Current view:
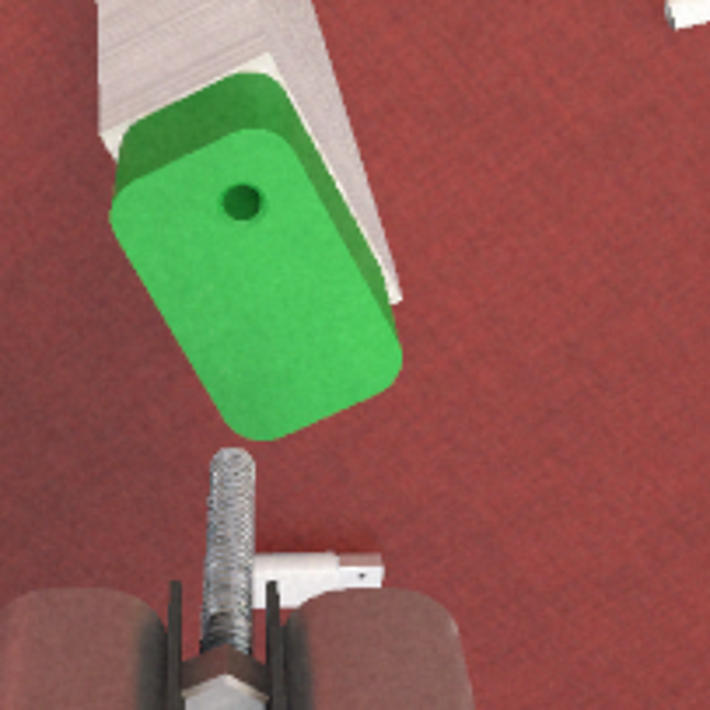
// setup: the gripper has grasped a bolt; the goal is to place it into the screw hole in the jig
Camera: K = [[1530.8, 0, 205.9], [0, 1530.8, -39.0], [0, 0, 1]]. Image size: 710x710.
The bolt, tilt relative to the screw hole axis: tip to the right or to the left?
Right

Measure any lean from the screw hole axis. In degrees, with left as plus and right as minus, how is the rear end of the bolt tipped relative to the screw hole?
+2.1°

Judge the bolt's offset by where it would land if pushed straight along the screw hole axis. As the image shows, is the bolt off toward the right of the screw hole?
No

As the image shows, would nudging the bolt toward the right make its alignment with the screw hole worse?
No

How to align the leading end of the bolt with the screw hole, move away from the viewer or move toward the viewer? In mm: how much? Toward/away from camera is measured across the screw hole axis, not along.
4.6 mm away

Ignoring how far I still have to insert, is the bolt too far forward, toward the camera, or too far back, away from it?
It's too far forward.

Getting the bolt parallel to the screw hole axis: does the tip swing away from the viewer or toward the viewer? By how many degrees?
0.7 degrees toward
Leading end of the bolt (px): (232, 464)
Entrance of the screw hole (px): (242, 205)
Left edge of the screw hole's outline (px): (222, 206)
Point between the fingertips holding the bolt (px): (223, 638)
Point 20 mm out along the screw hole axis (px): (246, 281)
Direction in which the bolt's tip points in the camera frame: [0.04, -0.27, 0.96]
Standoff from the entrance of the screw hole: 62.2 mm
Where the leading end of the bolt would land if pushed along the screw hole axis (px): (224, 173)
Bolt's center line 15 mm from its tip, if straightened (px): (235, 578)
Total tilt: 2.2 degrees
